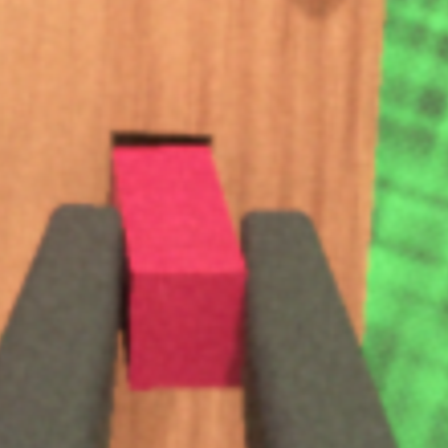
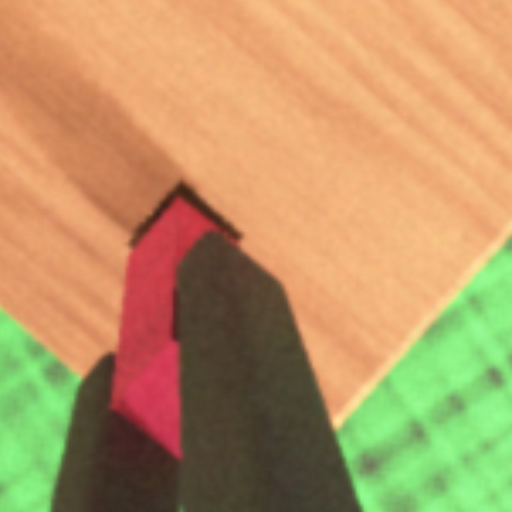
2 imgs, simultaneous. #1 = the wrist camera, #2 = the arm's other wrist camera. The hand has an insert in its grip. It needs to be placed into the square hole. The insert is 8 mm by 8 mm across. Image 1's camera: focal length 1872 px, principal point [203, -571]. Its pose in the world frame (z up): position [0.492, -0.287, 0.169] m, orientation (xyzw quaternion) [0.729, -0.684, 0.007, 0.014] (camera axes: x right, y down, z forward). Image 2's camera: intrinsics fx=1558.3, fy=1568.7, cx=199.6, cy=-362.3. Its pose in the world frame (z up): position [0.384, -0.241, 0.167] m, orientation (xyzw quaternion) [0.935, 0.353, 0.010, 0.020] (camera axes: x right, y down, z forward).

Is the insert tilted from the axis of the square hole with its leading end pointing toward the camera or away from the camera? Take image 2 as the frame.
Toward
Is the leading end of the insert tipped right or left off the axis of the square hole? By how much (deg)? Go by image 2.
1 deg right
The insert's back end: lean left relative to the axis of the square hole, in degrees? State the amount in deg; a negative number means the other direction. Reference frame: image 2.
1
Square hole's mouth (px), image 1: [158, 183]
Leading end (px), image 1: [160, 196]
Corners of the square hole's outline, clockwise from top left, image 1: [112, 132], [211, 137], [204, 235], [106, 230]
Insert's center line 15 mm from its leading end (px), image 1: [175, 273]
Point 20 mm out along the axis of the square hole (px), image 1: [160, 297]
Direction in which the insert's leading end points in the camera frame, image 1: [-0.10, 0.03, 0.99]
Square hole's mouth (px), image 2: [184, 238]
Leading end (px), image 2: [184, 250]
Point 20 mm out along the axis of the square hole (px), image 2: [183, 337]
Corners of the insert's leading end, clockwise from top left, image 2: [178, 196], [241, 245], [189, 304], [127, 255]
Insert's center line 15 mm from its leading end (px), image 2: [180, 337]
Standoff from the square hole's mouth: 2.6 mm
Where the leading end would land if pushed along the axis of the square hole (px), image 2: [184, 239]
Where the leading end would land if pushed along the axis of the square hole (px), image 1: [159, 183]
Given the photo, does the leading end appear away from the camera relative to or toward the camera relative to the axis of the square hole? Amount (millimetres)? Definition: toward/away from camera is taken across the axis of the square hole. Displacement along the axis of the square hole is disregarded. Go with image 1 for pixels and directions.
0.0 mm
